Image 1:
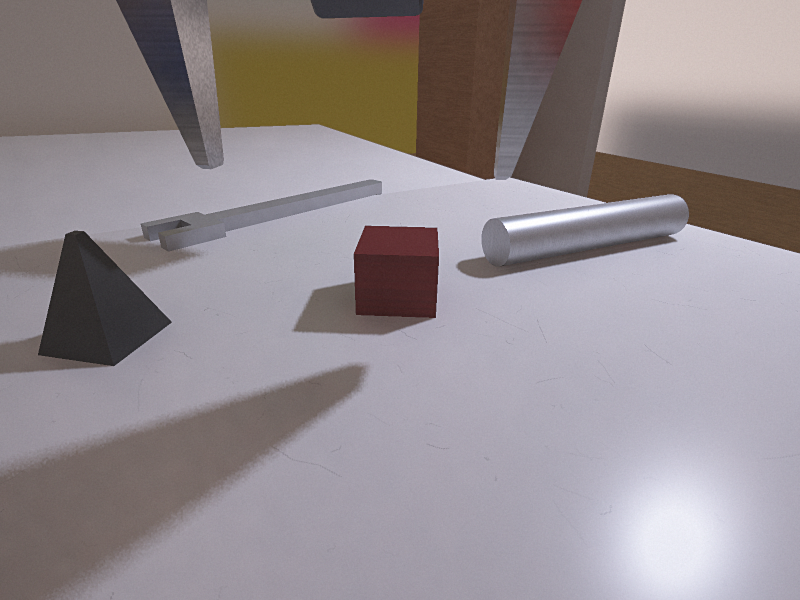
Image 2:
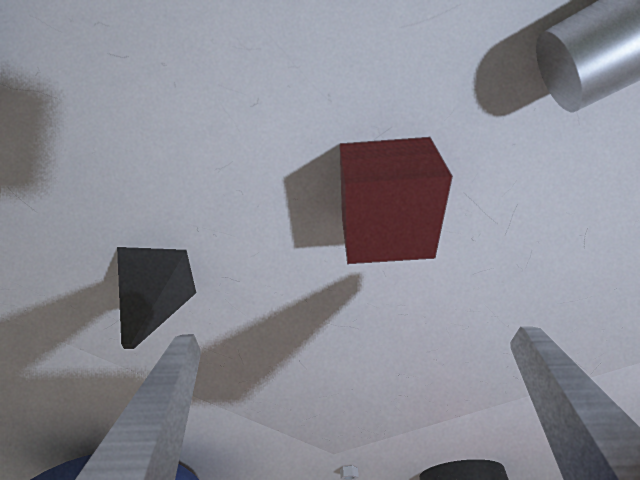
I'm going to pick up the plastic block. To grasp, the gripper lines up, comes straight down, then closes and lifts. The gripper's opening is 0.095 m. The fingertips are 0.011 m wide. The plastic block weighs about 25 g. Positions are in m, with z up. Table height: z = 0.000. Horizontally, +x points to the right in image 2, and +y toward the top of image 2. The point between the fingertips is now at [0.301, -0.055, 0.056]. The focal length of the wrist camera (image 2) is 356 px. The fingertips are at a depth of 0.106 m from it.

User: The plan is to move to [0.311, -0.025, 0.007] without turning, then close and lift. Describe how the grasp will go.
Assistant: It's held firmly, and lifts cleanly.

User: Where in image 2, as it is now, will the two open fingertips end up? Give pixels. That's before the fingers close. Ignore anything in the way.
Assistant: [240, 167] and [514, 163]

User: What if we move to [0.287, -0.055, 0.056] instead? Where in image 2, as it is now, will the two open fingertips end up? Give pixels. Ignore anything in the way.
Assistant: [150, 343] and [469, 335]

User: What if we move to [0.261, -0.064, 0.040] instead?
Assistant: [95, 318] and [370, 312]
